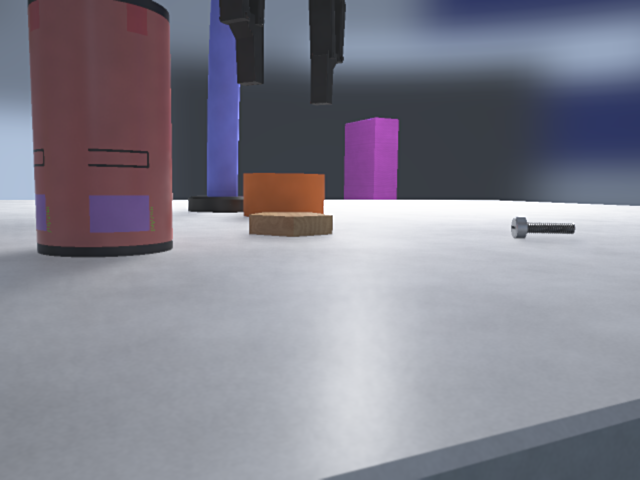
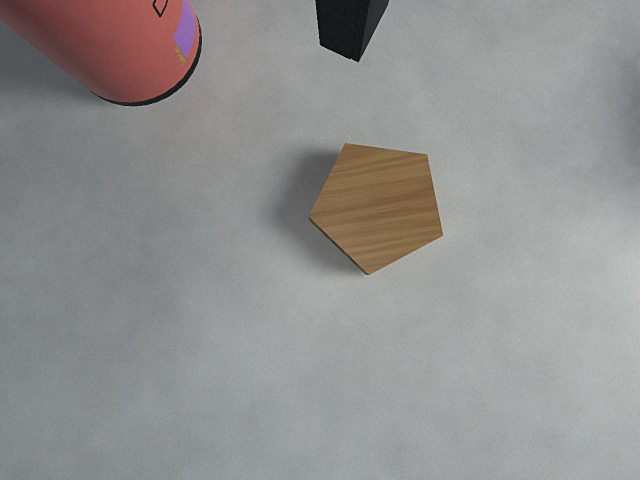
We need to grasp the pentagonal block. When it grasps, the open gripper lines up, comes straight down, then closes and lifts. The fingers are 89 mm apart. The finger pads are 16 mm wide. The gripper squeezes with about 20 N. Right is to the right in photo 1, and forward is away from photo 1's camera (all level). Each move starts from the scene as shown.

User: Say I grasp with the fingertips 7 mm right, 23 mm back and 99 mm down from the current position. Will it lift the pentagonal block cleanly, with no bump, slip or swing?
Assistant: Yes.

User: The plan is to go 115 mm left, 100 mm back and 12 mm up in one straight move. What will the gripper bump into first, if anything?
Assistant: The can

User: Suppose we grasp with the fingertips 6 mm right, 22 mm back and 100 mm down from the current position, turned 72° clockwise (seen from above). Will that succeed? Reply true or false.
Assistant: true
